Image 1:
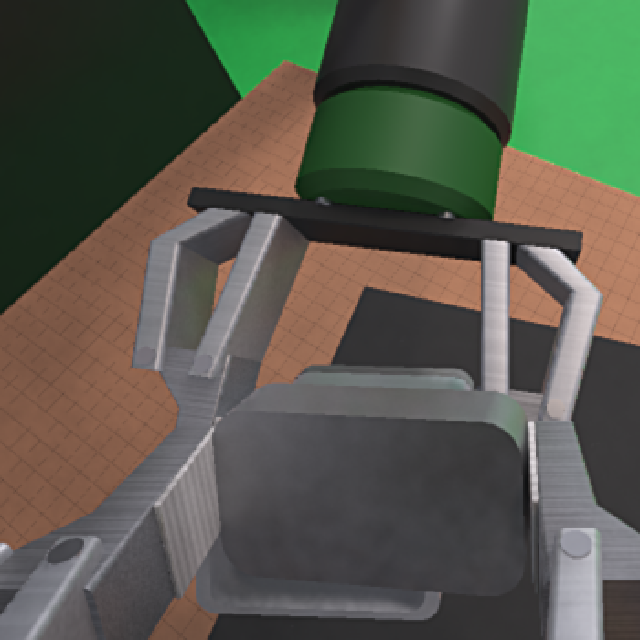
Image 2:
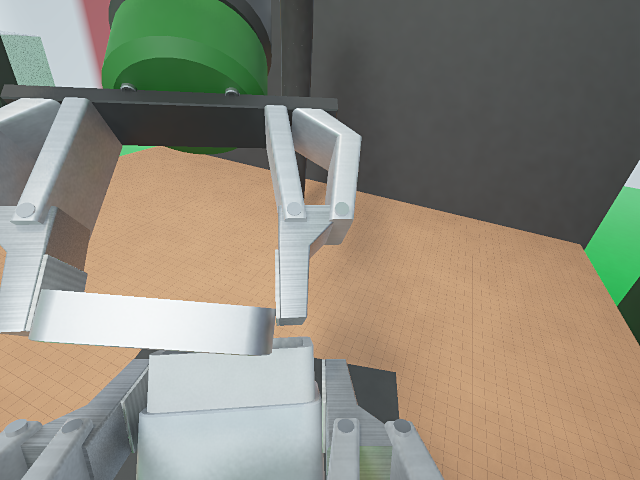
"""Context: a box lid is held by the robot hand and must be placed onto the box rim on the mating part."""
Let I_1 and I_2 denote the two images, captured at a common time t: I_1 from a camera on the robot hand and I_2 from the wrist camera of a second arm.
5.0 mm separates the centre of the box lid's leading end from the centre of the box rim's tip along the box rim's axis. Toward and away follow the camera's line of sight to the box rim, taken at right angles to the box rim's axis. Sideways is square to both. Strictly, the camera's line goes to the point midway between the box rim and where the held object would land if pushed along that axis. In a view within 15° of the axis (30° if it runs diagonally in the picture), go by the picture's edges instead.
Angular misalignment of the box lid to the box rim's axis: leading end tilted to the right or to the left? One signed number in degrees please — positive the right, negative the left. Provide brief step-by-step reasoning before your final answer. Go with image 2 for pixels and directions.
Leading end at (169, 342)
10 mm back along its center line: (175, 308)
If it were straight, that would be at (170, 308)
The difference has a component of 4.7 px to the right
At about 3.56 px/mm, that's 4.7 / 3.56 = 1.3 mm
Its back end leans asin(1.3 / 10) = 7° that way, so its leading end points to the left
Answer: -7

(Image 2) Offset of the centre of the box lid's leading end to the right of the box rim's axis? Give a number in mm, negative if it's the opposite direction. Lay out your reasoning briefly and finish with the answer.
Leading end at (169, 342), box rim at (238, 344)
Gap along the axis ≈ 5.0 mm
Pushed straight on, it lands at (169, 360)
Its miss has a component of 68.6 px to the left
Scale that way ≈ 3.14 px/mm
Offset = 68.6 / 3.14 = 21.8 mm
Answer: -21.8

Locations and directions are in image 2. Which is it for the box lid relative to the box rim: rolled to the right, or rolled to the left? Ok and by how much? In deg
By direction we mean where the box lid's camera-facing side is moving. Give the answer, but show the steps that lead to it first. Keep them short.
Across its leading end, its midline runs from (60, 335) to (272, 349)
Matched to the box rim, that would run from (63, 334) to (271, 350)
So it's rolled about 3° to the right
Answer: 3° right

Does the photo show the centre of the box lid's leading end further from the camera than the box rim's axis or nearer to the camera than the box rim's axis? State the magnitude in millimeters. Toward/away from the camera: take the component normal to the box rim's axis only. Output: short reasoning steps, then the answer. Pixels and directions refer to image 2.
Image 2: leading end at (169, 342), box rim at (238, 344)
Image 1: leading end at (386, 465), box rim at (317, 555)
Let g be the gap along the axis, d the offset away from image 2's camera, and s the offset to the right in image 2
s ≈ -21.8 mm
In image 2 it looks 2.1 mm out along the axis: 0.99 g + 0.13 d + 0.01 s = 2.1
In image 1 it looks 4.8 mm across the axis (right is positive): 0.62 d - 0.79 s = 4.8
Solving: g = 5.0 mm, d = -20.0 mm
Answer: 20.0 mm nearer

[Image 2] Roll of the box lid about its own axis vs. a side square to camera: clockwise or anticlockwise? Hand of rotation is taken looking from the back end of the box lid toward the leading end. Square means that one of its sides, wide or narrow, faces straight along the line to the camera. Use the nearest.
clockwise
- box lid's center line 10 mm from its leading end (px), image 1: (369, 495)
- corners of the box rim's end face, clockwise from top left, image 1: (193, 489), (441, 497), (439, 620), (196, 612)
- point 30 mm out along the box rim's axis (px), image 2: (238, 265)
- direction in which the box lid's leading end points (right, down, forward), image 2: [-0.08, 0.97, -0.22]
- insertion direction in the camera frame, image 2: [0.04, 0.99, -0.17]
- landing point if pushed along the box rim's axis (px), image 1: (391, 453)

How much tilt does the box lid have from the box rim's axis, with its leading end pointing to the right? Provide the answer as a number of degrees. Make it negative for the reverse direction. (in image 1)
5

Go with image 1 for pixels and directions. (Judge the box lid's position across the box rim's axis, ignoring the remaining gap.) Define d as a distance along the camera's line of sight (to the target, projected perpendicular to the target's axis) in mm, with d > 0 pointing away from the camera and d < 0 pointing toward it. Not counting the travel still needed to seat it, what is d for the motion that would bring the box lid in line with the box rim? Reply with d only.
29.0

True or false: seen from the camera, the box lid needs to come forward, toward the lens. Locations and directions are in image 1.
False
